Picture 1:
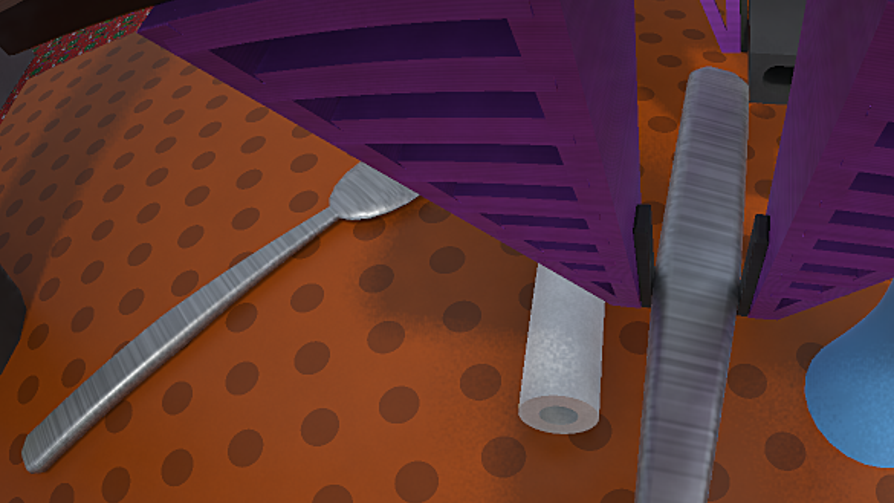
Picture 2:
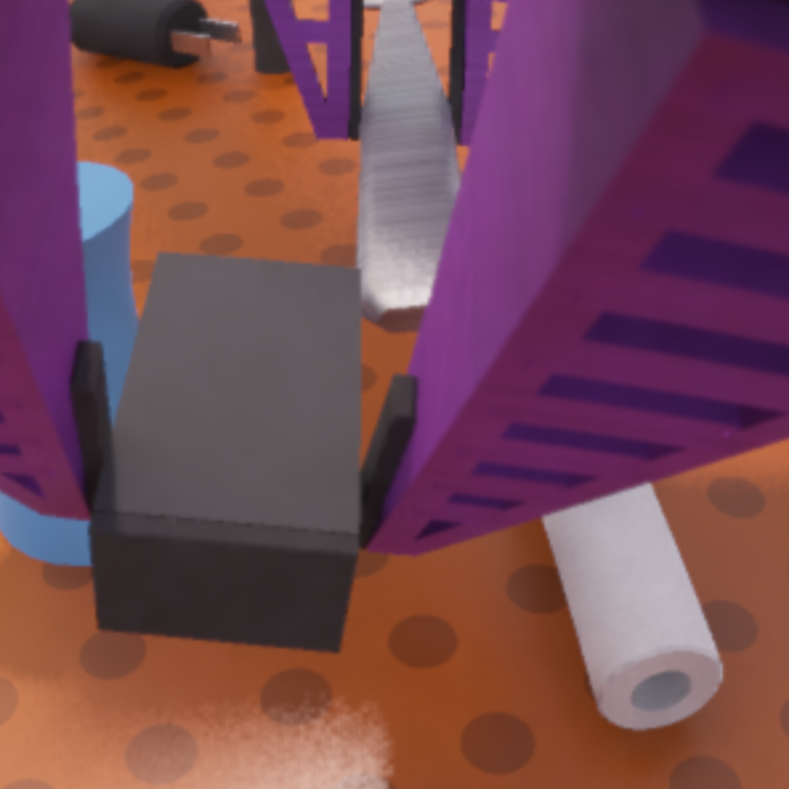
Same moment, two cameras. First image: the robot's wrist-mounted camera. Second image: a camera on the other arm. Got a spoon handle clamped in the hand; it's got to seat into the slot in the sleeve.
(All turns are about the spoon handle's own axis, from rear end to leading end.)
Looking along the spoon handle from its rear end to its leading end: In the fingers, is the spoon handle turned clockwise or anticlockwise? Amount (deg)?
12 deg clockwise
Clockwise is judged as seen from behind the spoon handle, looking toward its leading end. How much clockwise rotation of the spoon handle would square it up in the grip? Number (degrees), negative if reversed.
-12
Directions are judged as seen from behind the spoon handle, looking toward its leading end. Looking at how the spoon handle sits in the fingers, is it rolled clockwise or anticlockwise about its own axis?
clockwise
